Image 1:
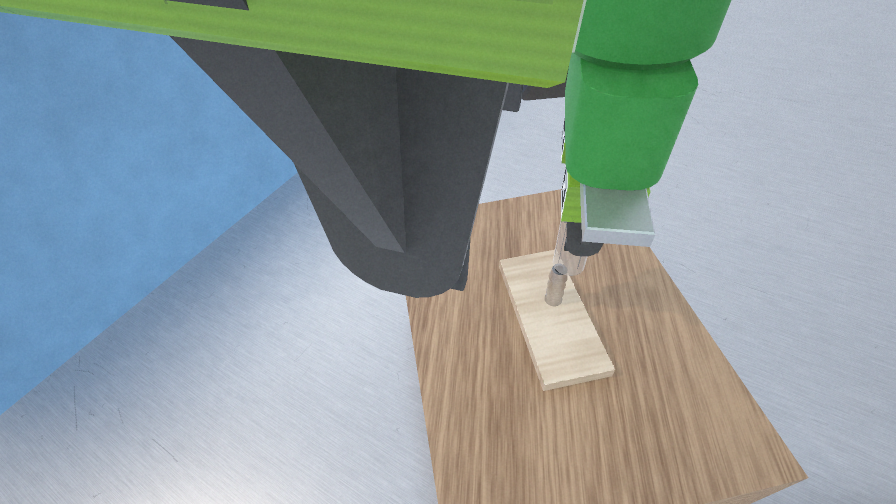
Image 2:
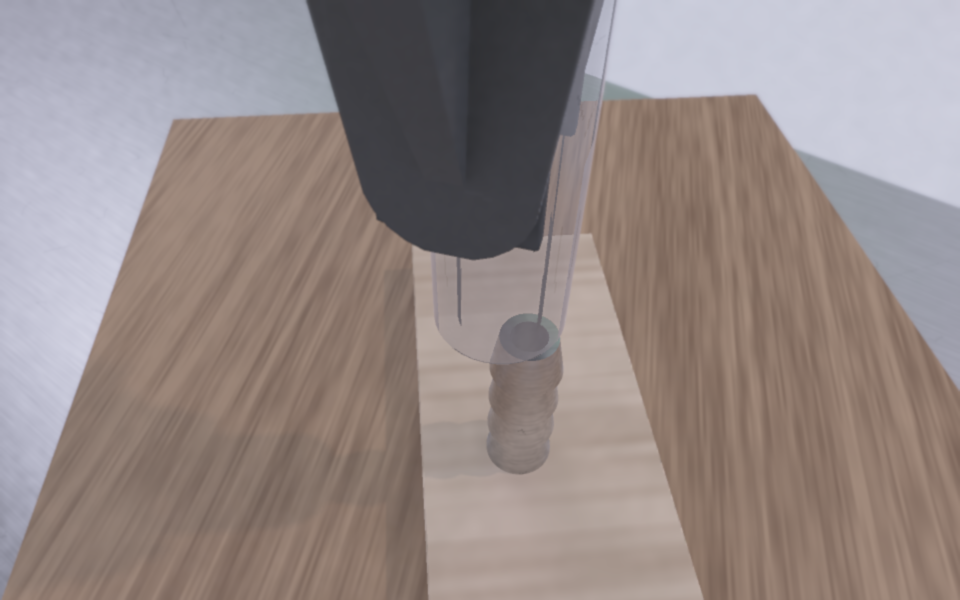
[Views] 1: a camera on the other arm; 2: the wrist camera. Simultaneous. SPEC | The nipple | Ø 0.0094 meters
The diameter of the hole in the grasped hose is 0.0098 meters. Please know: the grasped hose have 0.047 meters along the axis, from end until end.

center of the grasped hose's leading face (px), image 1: (568, 263)
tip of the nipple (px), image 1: (559, 269)
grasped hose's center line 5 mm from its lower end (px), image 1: (570, 257)
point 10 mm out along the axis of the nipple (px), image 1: (562, 256)
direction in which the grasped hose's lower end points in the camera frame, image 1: [0.06, 0.66, 0.75]
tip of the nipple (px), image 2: (529, 336)
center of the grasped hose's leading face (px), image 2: (499, 312)
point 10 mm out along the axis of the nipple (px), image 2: (535, 278)
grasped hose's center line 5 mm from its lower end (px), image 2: (501, 283)
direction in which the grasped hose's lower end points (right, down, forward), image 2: [-0.01, 0.67, 0.74]
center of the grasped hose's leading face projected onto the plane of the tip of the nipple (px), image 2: (498, 334)
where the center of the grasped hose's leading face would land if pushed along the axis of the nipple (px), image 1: (567, 268)
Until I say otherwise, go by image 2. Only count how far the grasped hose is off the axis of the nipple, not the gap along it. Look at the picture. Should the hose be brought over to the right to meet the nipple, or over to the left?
right
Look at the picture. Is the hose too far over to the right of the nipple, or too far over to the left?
left
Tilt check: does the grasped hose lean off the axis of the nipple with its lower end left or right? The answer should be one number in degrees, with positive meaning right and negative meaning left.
0
